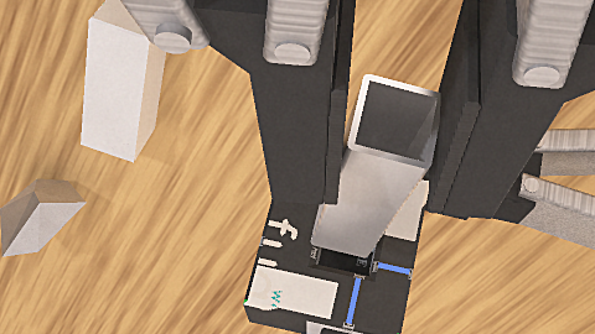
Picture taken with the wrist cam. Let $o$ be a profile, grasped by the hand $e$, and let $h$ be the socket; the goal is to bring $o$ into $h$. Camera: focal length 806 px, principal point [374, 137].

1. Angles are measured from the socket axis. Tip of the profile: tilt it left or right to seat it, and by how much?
Right by 5°

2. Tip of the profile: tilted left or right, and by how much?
Left by 5°

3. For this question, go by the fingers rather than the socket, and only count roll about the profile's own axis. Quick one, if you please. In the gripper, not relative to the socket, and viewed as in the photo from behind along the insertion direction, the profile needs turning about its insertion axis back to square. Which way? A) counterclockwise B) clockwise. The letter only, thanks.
A

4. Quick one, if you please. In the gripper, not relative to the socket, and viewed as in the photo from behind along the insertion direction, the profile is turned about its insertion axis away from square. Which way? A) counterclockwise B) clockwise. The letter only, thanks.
B

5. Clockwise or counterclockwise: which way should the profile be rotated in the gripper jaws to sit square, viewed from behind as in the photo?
Counterclockwise

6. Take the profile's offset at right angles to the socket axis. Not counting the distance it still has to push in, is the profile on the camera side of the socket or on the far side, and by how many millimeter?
On the camera side, 0.9 mm.

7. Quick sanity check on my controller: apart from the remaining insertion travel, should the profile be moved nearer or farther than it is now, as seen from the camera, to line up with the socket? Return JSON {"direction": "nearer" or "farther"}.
{"direction": "farther"}

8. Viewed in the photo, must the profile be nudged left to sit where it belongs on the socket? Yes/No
No
